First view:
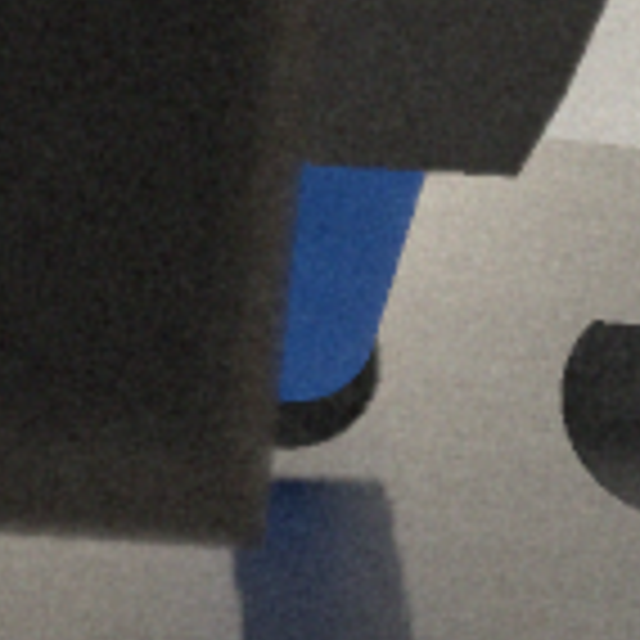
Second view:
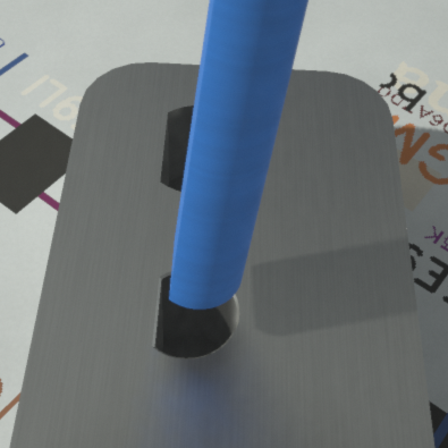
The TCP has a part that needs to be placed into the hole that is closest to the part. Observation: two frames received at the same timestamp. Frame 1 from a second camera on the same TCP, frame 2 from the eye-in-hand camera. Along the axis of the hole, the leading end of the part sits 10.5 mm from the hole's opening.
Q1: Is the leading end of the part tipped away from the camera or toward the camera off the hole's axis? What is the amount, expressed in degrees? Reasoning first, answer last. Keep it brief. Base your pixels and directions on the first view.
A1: If it were straight, the part would be seen about 24° from end-on
It's seen about 19° from end-on
Its tail end leans 24 - 19 = 5° toward the camera, so its leading end points away from the camera
Answer: 5° away

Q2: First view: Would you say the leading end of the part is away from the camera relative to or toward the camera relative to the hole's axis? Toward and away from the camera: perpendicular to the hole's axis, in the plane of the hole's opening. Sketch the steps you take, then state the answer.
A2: The first view: leading end at (291, 318), hole at (285, 359)
The second view: leading end at (197, 270), hole at (188, 311)
Let g be the gap along the axis, d the offset away from the first view's camera, and s the offset to the right in the first view
s ≈ 0.3 mm
In the first view it looks 3.0 mm out along the axis: 0.39 g + 0.92 d = 3.0
In the second view it looks 5.6 mm out along the axis: 0.51 g + 0.86 s = 5.6
Solving: g = 10.5 mm, d = -1.2 mm
Answer: Toward

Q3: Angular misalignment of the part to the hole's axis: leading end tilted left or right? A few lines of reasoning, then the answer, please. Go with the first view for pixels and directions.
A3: Leading end at (291, 318)
20 mm back along its center line: (310, 220)
If it were straight, that would be at (297, 192)
The difference has a component of 14.8 px right
At about 15.47 px/mm, that's 14.8 / 15.47 = 1.0 mm
Its tail end leans asin(1.0 / 20) = 3° that way, so its leading end points left
Answer: Left

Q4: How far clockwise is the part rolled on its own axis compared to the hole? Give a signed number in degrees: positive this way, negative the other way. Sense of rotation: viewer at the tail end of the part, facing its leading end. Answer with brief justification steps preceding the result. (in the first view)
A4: Across its leading end, its midline runs from (206, 307) to (376, 329)
Matched to the hole, that would run from (206, 307) to (376, 329)
So it's rolled about 0°
Answer: 0
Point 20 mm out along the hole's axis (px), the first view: (290, 246)
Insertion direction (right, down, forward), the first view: [-0.12, 0.25, 0.96]
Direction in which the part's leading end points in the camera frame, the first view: [-0.17, 0.15, 0.97]
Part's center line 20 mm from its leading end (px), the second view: (214, 174)
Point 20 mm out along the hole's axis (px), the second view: (189, 232)
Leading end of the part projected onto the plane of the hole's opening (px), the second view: (196, 309)
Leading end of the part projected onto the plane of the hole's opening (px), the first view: (289, 374)

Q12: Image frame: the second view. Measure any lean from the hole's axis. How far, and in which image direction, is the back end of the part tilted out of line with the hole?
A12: 5° to the right

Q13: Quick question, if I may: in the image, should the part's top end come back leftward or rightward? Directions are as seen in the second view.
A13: It should come back 5° leftward.

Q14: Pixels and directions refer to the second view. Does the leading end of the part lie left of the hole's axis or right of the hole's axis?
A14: Right

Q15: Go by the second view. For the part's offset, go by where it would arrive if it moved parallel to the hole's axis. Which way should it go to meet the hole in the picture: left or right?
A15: Left
